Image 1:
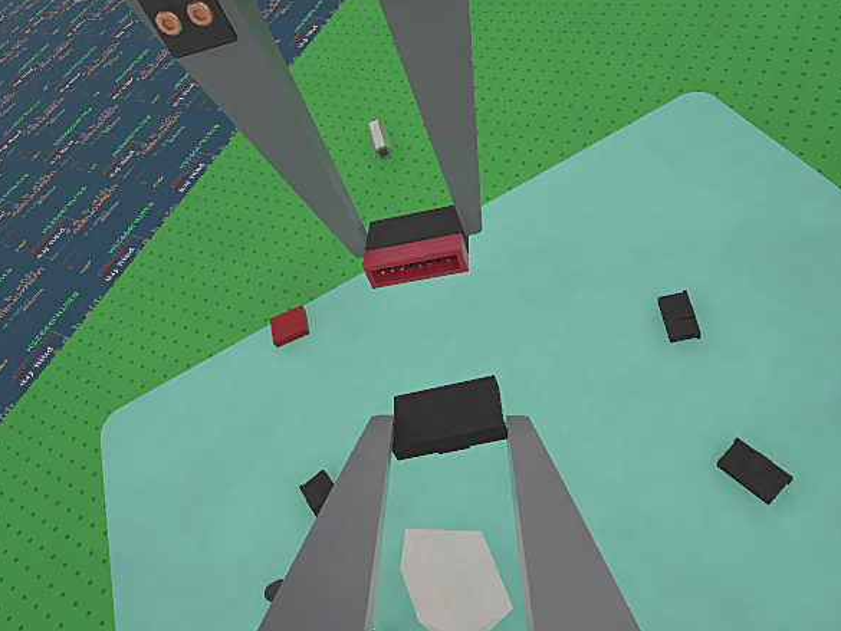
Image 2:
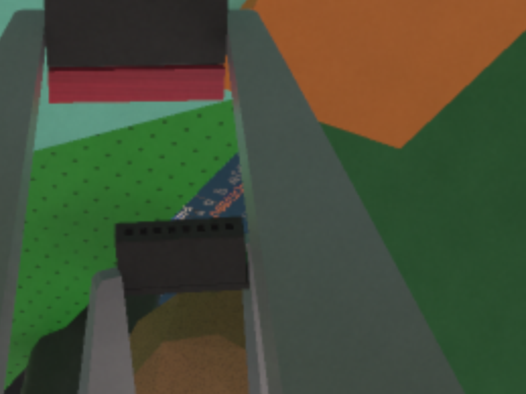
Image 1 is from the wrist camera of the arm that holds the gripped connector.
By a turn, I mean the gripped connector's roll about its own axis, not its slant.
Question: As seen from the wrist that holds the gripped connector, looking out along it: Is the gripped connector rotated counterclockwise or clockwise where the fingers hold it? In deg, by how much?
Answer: 15.6° counterclockwise
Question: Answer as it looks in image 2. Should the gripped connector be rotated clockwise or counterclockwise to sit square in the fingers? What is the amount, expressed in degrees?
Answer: 15.6° counterclockwise
